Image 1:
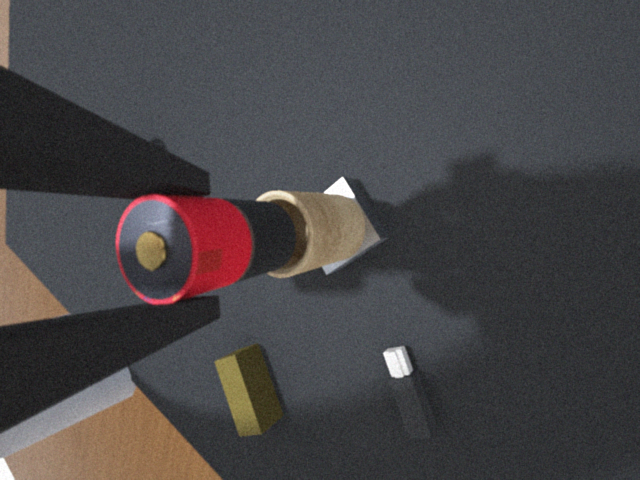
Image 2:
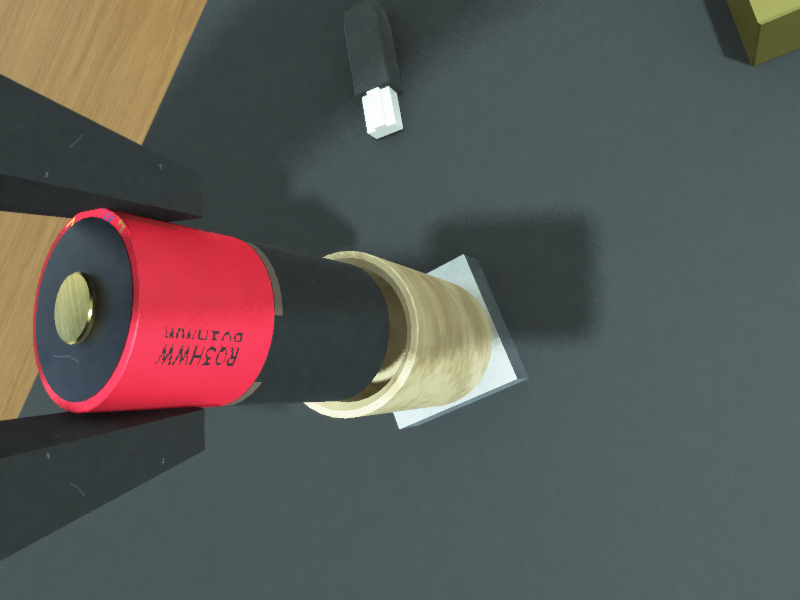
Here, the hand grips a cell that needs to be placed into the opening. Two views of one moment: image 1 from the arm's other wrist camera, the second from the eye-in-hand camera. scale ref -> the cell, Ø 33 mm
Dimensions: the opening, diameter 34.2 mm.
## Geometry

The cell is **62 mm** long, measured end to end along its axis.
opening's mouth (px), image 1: (276, 234)
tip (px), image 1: (264, 236)
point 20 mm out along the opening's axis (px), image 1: (246, 238)
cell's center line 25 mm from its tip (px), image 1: (230, 240)
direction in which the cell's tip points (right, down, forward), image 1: [0.39, -0.08, 0.92]
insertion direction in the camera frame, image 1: [0.53, -0.09, 0.84]
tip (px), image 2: (335, 331)
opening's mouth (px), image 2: (342, 333)
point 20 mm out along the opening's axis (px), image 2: (294, 328)
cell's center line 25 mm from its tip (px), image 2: (254, 324)
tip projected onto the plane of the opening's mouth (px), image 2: (348, 332)
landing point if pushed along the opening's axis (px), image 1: (273, 235)
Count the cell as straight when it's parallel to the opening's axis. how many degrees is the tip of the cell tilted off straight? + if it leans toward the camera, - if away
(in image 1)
-10°
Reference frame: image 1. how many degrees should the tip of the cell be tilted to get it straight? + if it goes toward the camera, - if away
+10°
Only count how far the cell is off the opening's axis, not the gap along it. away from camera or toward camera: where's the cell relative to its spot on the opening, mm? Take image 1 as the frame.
away from camera, 1.9 mm
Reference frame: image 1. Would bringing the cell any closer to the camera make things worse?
No
